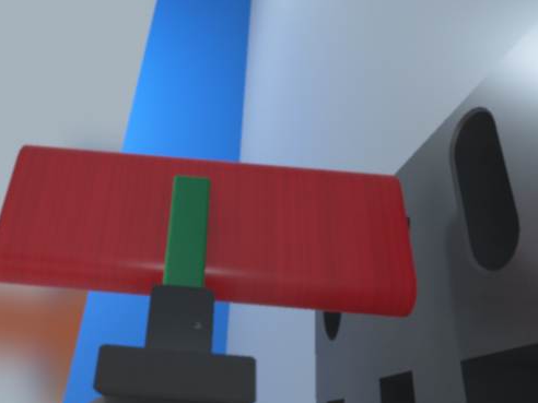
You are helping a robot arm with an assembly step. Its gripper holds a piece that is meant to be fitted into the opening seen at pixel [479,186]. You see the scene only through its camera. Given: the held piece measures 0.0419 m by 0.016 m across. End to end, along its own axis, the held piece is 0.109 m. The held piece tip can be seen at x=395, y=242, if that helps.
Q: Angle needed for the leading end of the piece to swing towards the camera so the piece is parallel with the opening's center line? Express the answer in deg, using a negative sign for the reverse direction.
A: -1
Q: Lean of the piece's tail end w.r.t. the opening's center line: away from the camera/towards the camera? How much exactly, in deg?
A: 1° away
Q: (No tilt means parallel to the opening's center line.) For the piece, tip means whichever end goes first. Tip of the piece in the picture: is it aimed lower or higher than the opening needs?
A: higher
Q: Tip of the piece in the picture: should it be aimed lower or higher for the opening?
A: lower
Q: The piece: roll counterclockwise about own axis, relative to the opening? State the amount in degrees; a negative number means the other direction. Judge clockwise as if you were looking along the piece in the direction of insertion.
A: 0
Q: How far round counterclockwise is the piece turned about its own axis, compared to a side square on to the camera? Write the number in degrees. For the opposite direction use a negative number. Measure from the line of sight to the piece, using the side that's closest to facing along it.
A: 24
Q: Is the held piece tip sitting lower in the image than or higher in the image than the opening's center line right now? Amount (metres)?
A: 0.0181 m lower
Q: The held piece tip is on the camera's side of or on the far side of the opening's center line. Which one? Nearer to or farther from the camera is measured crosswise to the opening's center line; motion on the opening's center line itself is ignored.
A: Far side
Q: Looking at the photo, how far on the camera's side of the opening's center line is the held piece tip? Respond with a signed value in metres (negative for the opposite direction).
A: -0.0129
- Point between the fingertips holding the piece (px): x=190, y=202
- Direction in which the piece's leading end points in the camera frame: [1.00, 0.08, -0.01]
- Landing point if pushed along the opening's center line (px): x=440, y=248
